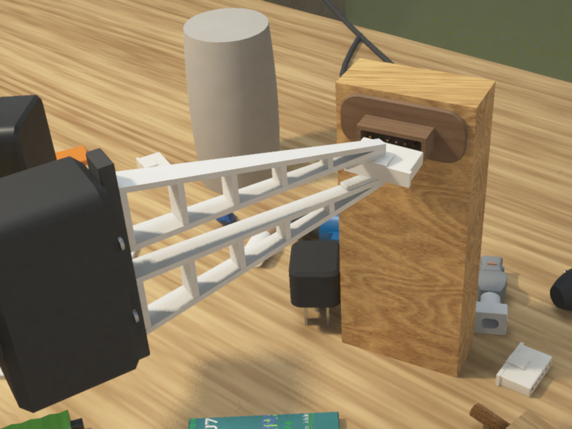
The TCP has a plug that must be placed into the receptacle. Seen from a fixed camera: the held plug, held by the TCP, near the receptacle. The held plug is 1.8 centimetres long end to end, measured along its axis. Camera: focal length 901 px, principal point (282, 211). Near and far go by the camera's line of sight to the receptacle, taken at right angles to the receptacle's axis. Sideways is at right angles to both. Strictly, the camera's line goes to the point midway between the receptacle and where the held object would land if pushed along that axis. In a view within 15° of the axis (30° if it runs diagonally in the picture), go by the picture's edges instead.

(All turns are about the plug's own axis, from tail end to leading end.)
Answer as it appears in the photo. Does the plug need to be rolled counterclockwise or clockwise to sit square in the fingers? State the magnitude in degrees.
Counterclockwise, 3°
